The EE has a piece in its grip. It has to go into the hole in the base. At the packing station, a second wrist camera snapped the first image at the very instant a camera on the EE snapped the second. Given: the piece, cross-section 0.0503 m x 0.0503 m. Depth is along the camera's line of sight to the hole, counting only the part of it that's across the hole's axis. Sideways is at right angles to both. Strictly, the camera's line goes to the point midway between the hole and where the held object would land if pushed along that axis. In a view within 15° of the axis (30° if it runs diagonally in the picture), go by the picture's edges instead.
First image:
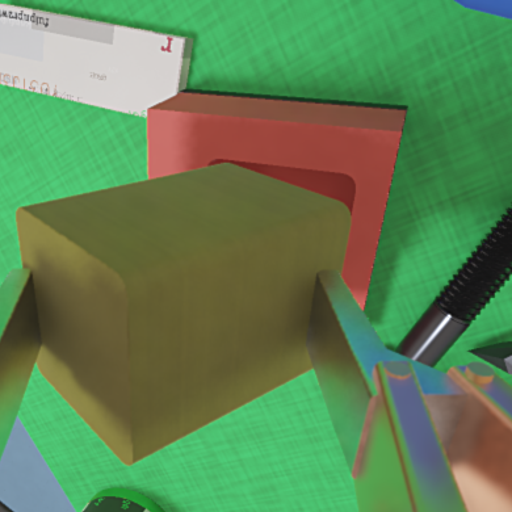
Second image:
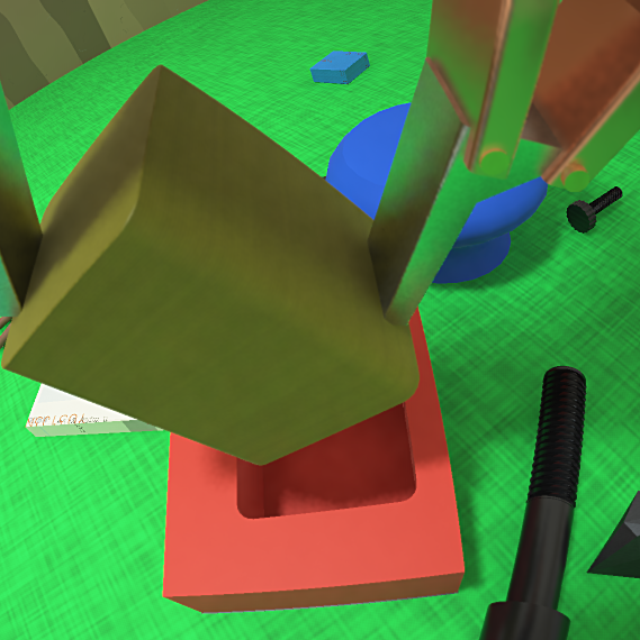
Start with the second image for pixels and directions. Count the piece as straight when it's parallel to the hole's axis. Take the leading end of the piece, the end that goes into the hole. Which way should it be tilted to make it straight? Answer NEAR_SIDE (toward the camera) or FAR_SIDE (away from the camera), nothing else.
FAR_SIDE
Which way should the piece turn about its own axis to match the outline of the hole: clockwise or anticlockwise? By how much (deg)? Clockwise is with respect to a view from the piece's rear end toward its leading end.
0.0°
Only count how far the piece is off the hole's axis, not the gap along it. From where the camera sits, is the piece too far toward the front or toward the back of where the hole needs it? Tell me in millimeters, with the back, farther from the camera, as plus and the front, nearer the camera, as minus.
+4 mm
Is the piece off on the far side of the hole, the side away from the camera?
Yes
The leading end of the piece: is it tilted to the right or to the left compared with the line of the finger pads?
right
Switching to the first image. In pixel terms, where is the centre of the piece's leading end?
(270, 262)
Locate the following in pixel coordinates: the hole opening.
(271, 237)
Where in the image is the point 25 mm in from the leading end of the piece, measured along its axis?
(206, 285)
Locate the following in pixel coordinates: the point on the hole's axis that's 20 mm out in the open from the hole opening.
(257, 260)
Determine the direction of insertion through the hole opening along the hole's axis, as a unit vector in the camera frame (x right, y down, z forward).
[0.38, -0.49, 0.79]
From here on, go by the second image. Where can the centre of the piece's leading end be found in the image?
(320, 345)
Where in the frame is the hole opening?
(320, 427)
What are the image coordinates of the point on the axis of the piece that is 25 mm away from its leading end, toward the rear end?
(244, 300)
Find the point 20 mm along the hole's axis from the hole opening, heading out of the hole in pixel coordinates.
(306, 394)
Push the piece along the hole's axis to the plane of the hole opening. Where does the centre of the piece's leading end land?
(340, 405)
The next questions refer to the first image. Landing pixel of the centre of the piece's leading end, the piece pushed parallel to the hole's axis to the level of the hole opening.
(292, 223)
